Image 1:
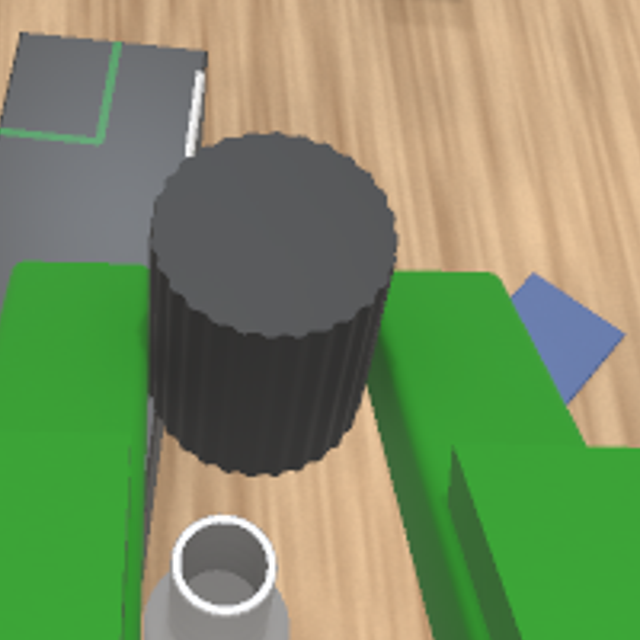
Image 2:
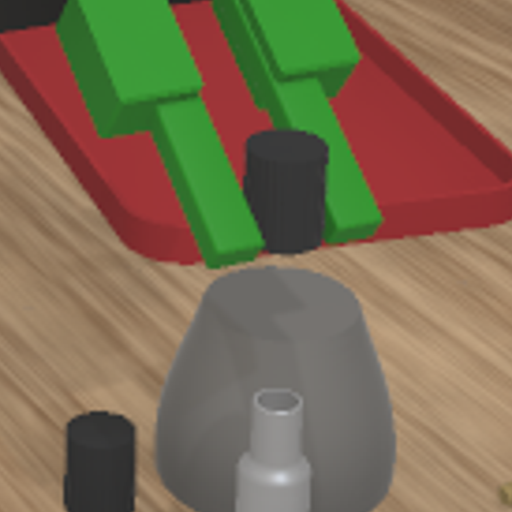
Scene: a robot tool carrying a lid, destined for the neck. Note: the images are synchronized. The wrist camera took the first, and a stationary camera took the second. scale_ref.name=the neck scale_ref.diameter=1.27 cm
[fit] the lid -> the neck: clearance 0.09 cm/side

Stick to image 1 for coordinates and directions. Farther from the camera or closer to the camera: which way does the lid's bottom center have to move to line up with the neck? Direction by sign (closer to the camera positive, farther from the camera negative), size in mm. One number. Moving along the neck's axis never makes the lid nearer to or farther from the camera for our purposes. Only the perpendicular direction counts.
-0.5
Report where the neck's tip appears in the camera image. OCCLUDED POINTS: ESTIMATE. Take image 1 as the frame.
(224, 563)
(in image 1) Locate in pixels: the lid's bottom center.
(254, 378)
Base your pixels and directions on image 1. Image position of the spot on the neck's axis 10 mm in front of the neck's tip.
(228, 529)
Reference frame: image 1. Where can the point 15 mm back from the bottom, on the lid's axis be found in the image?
(265, 294)
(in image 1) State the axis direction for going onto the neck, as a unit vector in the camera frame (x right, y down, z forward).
[0.00, 0.59, 0.80]
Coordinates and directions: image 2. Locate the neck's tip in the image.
(277, 400)
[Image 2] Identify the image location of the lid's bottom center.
(282, 236)
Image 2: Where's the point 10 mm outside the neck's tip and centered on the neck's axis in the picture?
(279, 366)
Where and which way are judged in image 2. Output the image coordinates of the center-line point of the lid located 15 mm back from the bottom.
(285, 182)
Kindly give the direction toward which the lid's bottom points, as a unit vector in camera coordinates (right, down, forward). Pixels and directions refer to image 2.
[0.01, 0.94, 0.35]
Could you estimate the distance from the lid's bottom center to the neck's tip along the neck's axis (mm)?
46.6
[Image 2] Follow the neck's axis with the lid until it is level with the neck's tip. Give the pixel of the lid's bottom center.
(274, 399)
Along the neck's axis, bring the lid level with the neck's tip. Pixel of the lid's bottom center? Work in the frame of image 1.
(230, 569)
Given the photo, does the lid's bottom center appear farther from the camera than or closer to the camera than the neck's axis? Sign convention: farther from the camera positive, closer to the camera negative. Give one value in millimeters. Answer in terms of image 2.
0.2
